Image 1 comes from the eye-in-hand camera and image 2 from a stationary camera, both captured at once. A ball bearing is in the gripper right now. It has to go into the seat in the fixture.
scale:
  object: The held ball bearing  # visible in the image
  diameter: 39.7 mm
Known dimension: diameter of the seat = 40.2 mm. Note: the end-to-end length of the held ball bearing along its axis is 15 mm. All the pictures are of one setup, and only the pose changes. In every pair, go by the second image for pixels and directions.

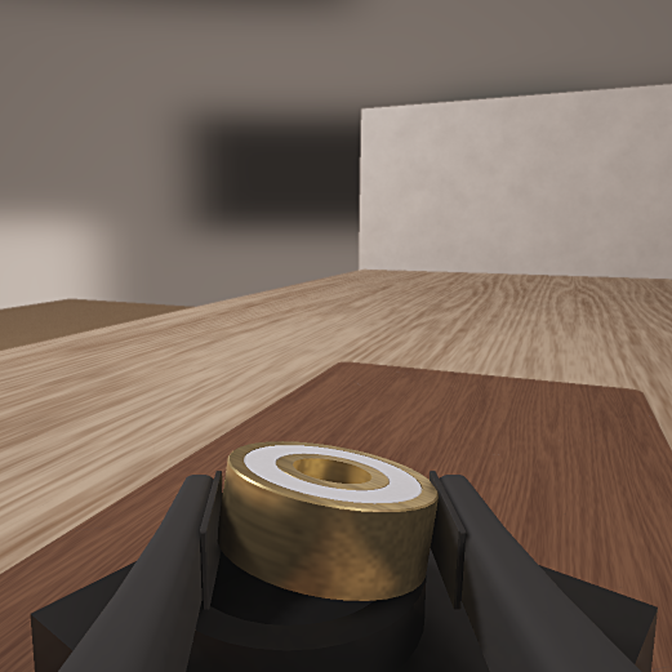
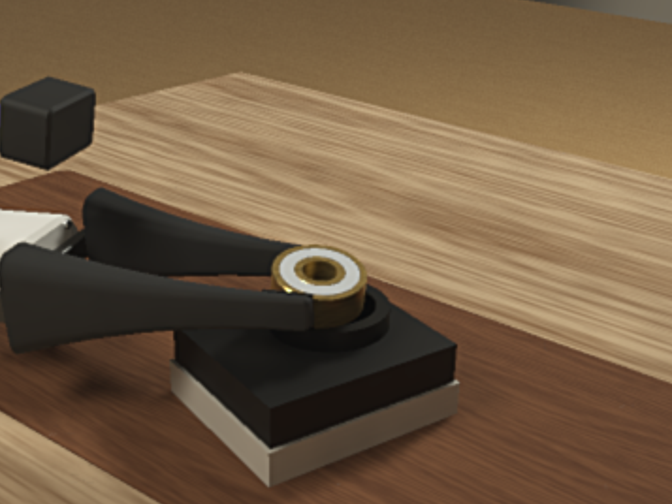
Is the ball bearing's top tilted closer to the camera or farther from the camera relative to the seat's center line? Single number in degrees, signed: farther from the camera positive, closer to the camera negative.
-10
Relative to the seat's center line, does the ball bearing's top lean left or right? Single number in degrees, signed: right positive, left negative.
4
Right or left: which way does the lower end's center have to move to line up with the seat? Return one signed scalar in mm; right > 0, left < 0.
5.3
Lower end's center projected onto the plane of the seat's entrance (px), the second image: [316, 308]

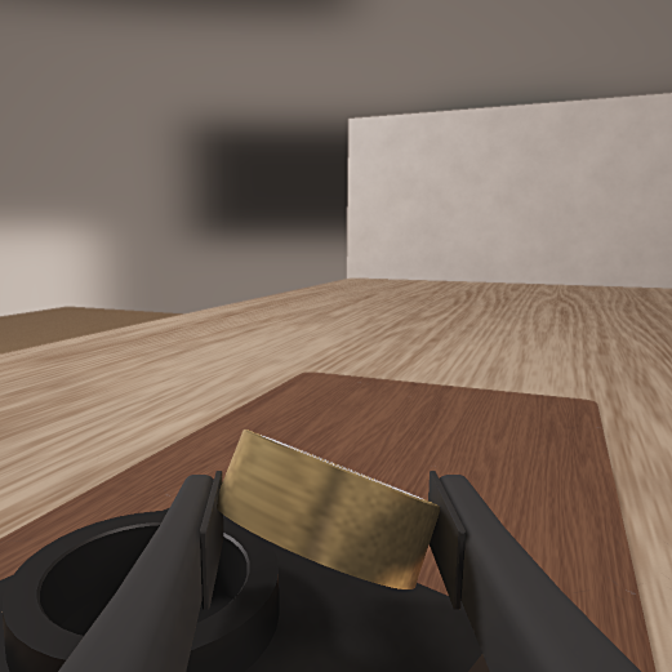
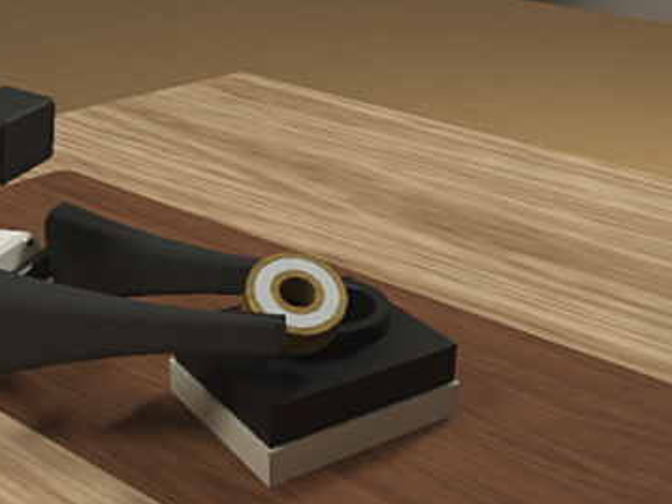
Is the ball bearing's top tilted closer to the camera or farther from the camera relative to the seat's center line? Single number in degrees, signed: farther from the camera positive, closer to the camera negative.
-26
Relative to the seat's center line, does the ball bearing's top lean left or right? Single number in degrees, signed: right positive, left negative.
12
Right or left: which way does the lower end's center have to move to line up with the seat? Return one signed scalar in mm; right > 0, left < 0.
16.0
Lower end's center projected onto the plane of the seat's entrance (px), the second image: [290, 336]

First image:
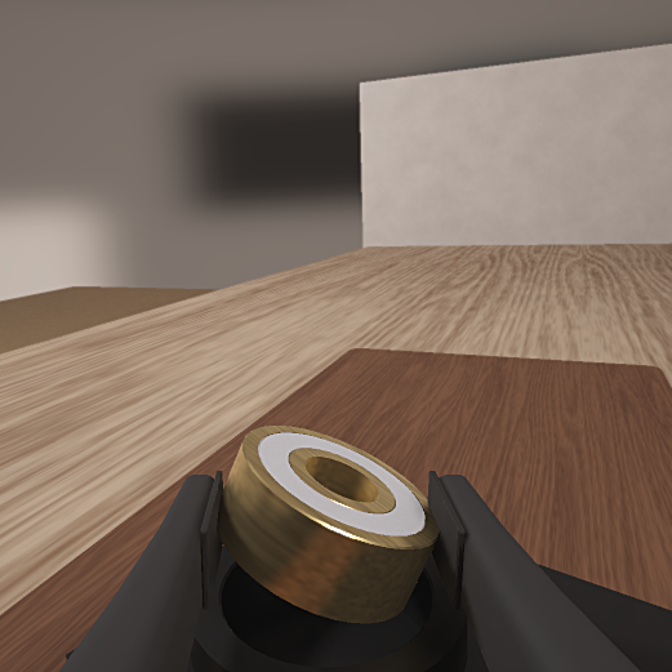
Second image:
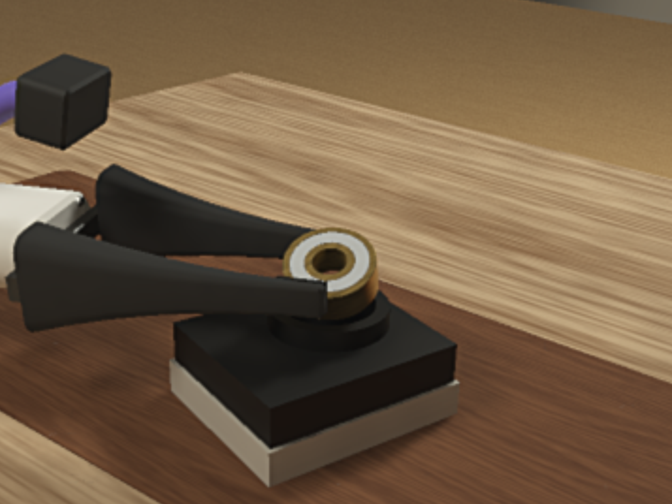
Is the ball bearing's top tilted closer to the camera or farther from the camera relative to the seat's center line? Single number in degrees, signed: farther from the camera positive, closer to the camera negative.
-24
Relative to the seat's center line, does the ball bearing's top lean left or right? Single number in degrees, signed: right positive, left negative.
-6
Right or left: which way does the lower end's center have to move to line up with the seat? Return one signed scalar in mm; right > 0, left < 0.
-1.3
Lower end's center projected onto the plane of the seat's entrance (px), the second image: [332, 301]

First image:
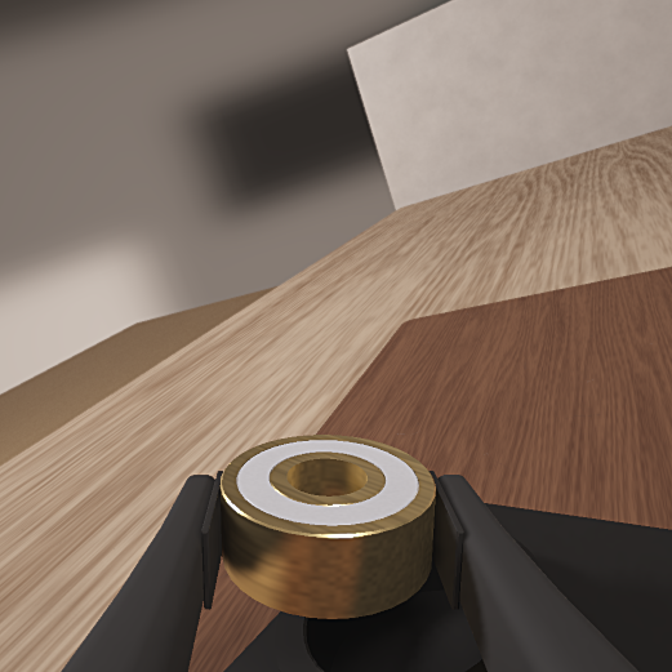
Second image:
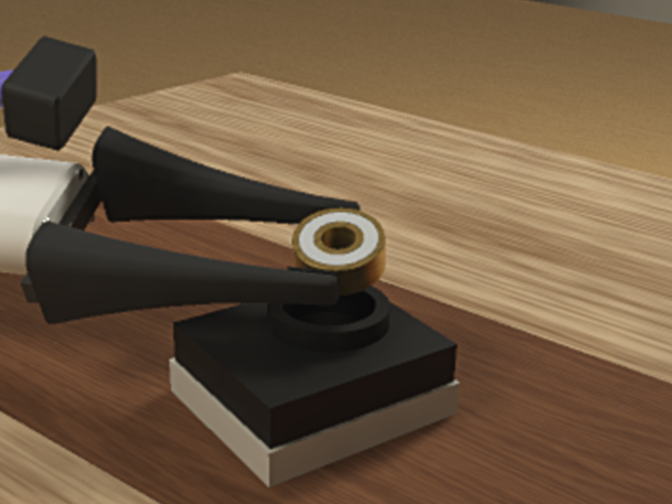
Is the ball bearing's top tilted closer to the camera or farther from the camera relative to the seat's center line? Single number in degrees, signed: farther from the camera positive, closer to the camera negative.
-19
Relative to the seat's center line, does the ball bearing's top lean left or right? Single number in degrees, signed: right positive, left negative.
-4
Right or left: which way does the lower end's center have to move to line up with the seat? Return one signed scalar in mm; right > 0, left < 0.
-4.4
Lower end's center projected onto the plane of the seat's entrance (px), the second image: [339, 293]

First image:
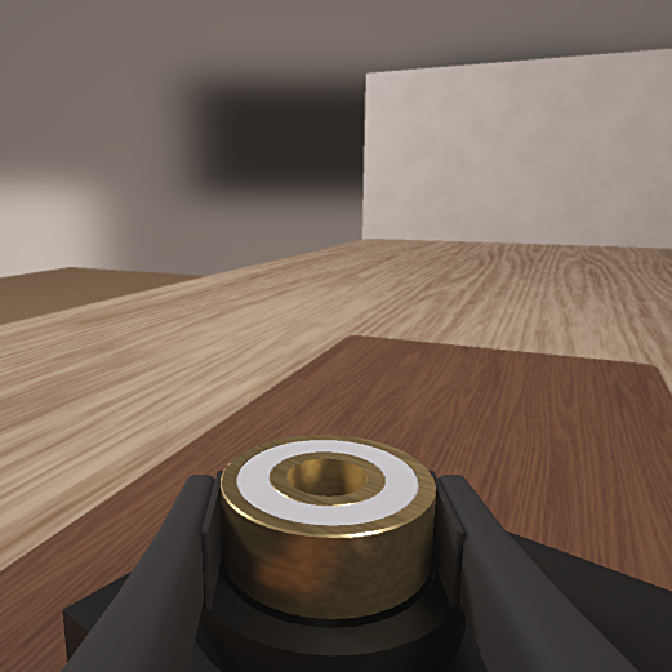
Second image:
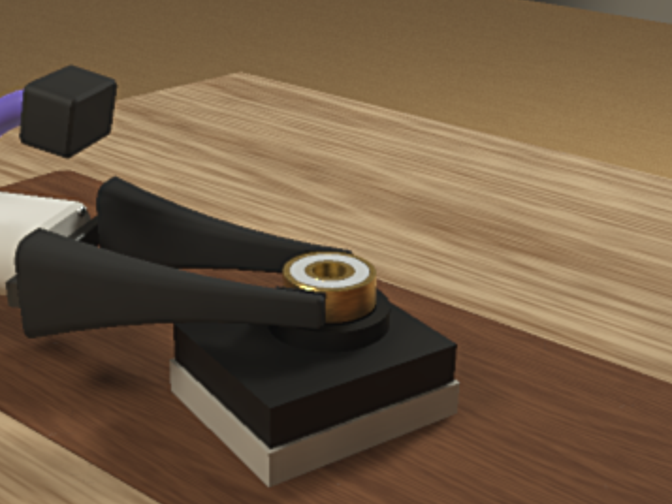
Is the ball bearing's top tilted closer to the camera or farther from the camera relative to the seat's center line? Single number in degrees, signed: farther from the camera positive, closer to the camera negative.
0
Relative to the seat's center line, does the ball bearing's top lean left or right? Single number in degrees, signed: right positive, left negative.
0
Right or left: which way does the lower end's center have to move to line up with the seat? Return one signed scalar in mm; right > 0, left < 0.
0.0
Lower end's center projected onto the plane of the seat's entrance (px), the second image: [329, 303]
